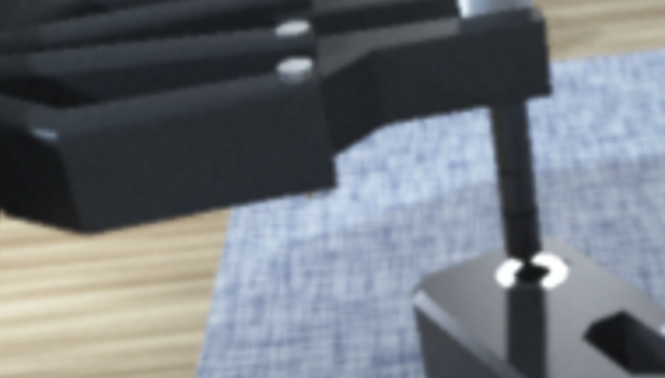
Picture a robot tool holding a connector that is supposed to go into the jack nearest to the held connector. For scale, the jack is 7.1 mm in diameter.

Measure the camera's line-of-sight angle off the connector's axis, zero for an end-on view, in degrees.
62
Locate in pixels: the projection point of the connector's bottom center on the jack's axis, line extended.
(531, 262)
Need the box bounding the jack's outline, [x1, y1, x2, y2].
[511, 262, 553, 283]
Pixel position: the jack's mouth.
(532, 272)
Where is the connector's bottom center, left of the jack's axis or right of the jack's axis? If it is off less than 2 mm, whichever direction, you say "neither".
neither
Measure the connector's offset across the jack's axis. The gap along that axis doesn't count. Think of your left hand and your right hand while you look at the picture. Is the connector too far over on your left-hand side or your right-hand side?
It's too far over on the left-hand side.
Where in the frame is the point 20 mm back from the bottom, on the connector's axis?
(512, 148)
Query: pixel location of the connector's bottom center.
(524, 257)
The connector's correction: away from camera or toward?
Toward the camera.
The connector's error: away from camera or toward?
Away from the camera.
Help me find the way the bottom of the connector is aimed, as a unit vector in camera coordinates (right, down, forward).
[0.09, 0.82, 0.56]
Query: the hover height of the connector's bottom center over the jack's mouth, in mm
2
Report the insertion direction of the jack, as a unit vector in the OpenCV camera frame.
[0.09, 0.82, 0.56]
